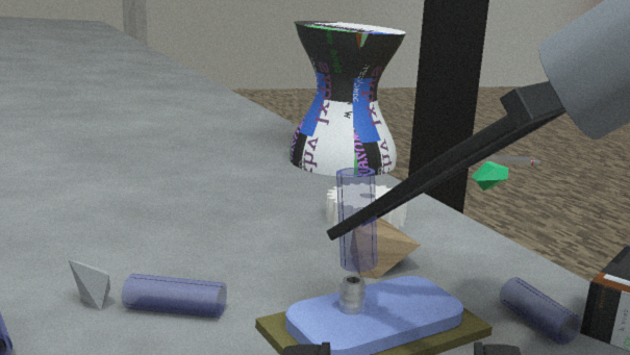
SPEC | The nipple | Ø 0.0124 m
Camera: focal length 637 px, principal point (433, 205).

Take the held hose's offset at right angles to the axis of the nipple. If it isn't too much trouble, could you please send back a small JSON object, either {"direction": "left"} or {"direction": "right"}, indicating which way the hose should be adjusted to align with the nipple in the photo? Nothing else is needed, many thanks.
{"direction": "left"}
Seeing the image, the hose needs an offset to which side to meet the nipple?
The left
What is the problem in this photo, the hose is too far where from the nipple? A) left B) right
B
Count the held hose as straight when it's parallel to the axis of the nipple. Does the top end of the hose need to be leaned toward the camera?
Yes
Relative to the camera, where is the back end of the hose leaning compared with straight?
Away from the camera
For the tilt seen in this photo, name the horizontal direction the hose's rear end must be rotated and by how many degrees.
Right, 6°
